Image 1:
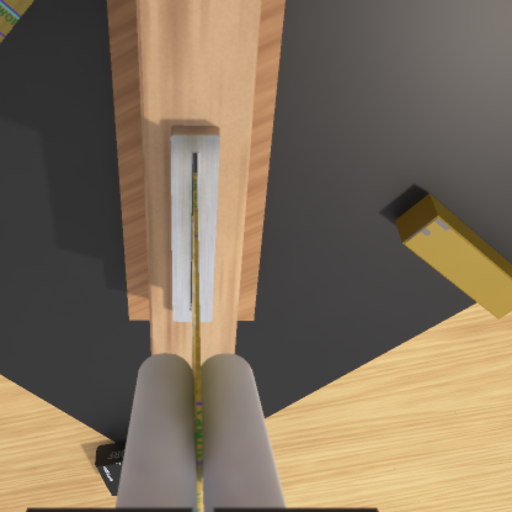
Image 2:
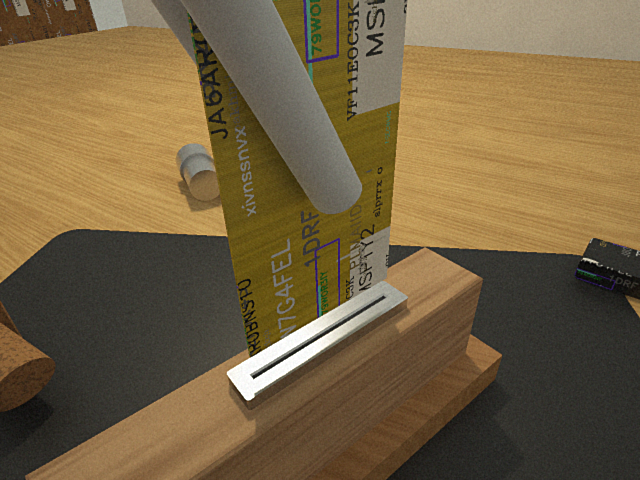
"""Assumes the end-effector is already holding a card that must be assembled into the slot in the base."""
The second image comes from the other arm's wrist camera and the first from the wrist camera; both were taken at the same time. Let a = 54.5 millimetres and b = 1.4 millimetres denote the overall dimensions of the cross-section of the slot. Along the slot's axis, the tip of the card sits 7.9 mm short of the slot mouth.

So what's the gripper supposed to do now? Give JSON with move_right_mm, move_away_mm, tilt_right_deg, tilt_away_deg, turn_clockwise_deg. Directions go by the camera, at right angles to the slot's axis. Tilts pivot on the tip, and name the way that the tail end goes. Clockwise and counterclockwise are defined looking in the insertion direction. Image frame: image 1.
{"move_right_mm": 0.0, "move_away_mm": 0.1, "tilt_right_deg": 0, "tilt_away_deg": 0, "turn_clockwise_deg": 0}
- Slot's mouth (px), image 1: [193, 238]
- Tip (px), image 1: [193, 256]
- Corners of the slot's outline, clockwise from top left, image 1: [192, 157], [197, 157], [194, 306], [190, 306]
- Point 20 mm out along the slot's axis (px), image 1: [194, 286]
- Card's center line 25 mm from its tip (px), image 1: [194, 320]
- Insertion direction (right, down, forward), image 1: [-0.01, -0.72, 0.70]
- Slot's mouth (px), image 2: [325, 331]
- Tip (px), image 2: [324, 313]
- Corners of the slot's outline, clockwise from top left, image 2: [254, 372], [381, 295], [384, 297], [257, 375]
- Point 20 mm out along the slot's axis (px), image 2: [324, 283]
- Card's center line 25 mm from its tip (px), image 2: [322, 247]
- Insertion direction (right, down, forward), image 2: [0.04, 0.83, 0.56]
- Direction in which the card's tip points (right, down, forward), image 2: [0.04, 0.83, 0.56]
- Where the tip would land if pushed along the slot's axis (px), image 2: [325, 331]
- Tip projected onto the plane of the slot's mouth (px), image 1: [193, 238]
